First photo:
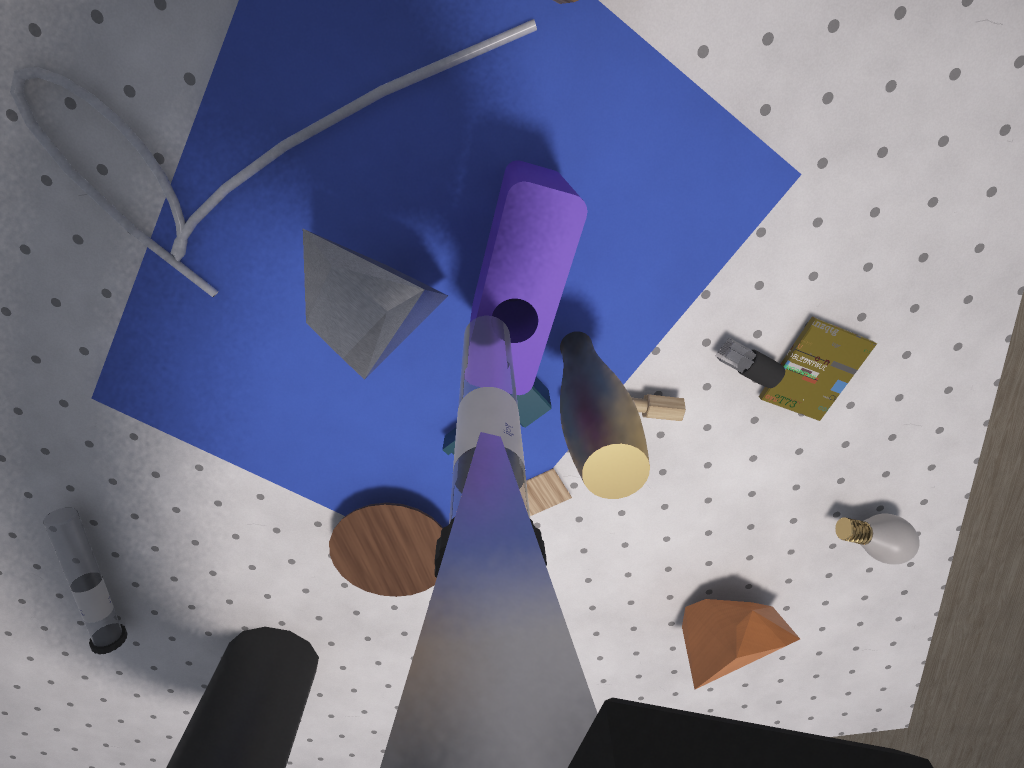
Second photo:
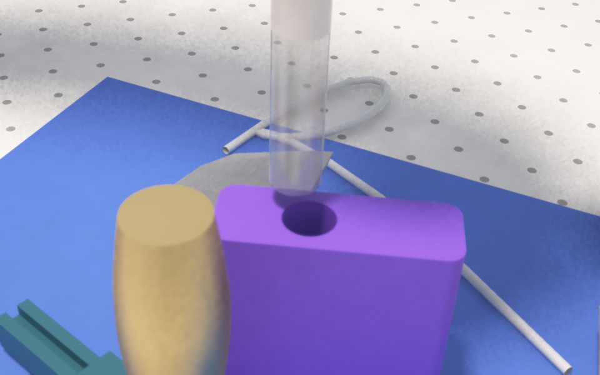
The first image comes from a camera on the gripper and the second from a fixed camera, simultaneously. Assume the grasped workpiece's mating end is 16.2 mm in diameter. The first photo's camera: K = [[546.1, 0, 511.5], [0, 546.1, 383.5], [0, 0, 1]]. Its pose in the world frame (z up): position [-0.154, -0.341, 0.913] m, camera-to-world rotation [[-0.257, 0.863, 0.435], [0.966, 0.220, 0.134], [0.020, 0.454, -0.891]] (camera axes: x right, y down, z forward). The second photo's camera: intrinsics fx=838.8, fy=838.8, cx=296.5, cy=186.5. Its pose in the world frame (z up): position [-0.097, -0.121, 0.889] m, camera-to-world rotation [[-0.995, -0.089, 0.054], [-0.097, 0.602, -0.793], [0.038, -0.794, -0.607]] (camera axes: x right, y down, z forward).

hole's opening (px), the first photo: (514, 321)
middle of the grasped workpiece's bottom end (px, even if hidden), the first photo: (486, 336)
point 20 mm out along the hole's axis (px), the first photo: (516, 342)
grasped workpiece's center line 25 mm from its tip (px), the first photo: (487, 367)
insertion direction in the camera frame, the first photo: [-0.02, -0.45, 0.89]
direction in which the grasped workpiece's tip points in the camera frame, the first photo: [-0.05, -0.47, 0.88]
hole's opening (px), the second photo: (309, 218)
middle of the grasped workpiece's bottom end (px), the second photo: (295, 181)
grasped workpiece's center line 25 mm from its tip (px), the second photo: (297, 114)
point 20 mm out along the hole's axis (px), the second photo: (312, 165)
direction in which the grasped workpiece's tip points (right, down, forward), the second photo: [-0.03, 0.78, 0.63]
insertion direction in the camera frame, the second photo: [-0.04, 0.79, 0.61]
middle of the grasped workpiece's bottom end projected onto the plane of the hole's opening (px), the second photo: (294, 198)
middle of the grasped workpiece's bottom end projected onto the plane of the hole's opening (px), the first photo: (487, 329)

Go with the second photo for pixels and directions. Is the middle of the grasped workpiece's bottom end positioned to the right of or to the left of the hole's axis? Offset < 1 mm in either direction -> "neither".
left

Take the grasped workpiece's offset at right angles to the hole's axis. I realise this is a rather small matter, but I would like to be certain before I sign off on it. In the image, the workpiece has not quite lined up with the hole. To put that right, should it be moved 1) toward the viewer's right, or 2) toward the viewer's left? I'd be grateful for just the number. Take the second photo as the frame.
1

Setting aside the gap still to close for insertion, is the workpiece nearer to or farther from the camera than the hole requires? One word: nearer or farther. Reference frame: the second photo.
farther

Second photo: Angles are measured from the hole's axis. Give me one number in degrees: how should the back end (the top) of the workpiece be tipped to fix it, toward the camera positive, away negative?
-2°
